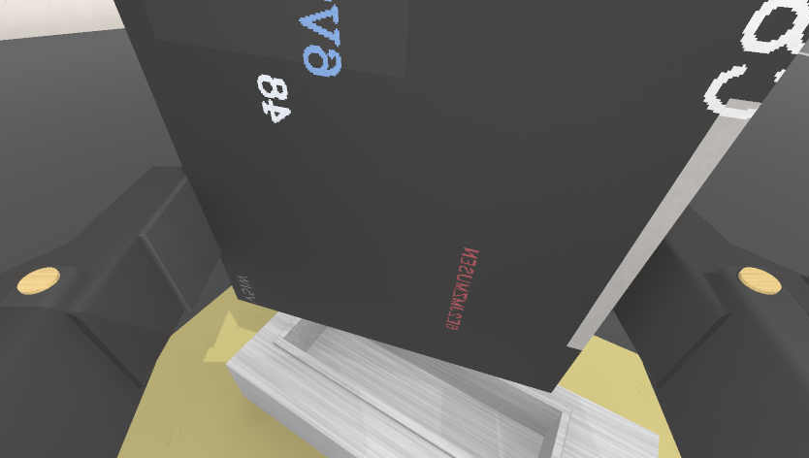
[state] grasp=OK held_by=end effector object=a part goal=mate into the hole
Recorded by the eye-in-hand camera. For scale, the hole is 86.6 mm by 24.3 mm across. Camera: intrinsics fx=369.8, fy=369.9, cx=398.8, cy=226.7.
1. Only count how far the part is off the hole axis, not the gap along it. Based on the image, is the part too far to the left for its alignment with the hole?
Yes
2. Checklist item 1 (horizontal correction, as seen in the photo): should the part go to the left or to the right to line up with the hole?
Right
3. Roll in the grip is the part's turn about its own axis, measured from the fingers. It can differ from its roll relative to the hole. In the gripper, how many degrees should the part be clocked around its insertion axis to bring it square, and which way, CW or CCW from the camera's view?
16.9° CCW
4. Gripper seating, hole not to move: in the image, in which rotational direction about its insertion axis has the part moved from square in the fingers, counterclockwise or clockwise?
Clockwise
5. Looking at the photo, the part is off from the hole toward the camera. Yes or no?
No
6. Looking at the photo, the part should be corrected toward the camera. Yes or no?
Yes
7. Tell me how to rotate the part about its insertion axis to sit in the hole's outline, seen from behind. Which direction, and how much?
Clockwise, 13.7 degrees
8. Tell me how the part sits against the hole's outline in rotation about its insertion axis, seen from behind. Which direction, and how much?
Counterclockwise, 13.7 degrees
